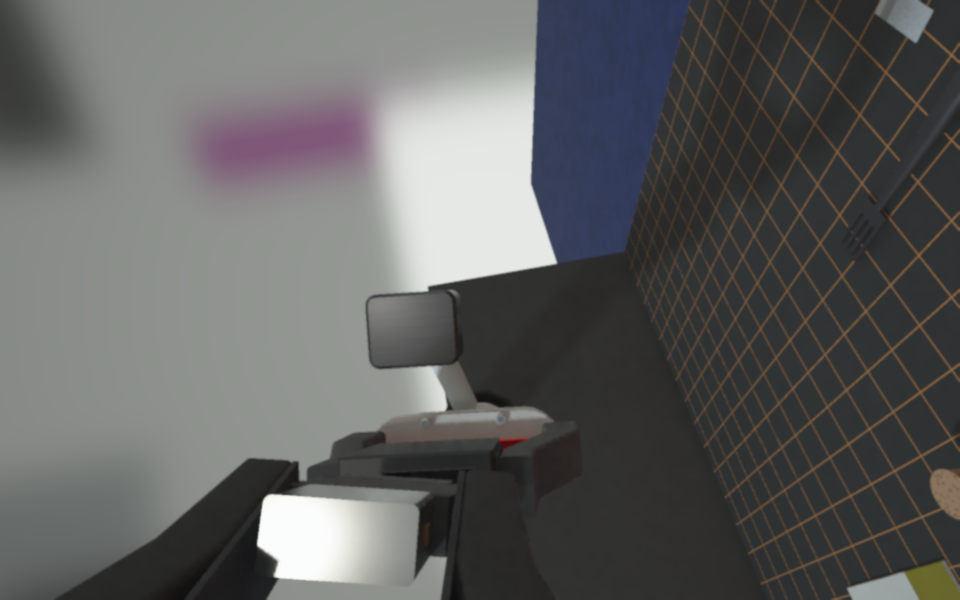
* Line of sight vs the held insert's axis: 12.3°
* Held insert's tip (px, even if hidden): (401, 500)
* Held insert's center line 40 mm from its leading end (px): (345, 534)
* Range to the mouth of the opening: 14.6 cm
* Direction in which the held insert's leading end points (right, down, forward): [0.05, 0.22, 0.97]

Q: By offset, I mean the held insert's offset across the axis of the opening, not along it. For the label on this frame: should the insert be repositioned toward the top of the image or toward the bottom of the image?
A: Bottom

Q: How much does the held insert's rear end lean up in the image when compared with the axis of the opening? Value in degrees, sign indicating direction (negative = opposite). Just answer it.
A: 3.1

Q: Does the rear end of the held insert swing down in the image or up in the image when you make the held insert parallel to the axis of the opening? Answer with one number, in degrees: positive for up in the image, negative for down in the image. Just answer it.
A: -3.1

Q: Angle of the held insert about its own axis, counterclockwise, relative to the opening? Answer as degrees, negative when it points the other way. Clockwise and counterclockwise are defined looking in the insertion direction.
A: -6.2

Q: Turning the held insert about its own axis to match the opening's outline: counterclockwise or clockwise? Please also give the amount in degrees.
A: Counterclockwise, 6.2°
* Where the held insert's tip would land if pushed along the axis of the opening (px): (419, 484)
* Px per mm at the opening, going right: 4.1

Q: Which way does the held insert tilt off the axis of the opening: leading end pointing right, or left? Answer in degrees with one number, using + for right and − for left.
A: -1.0
